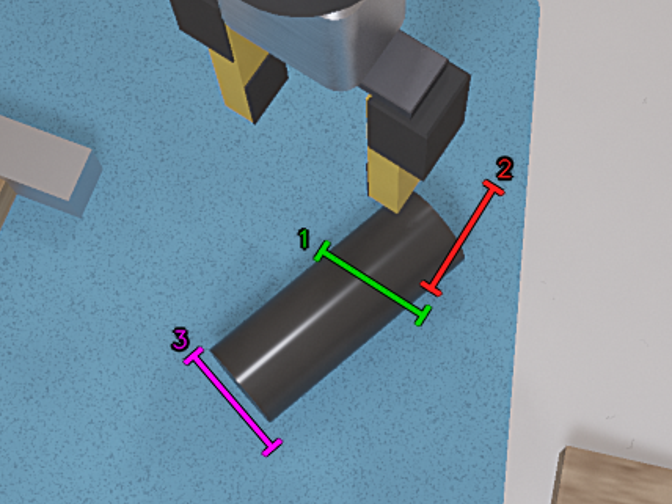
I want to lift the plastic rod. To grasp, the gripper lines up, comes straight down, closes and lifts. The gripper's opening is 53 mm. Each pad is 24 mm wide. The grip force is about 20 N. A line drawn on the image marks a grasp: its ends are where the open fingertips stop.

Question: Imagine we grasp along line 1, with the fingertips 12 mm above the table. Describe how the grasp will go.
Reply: It's held firmly, and lifts cleanly.
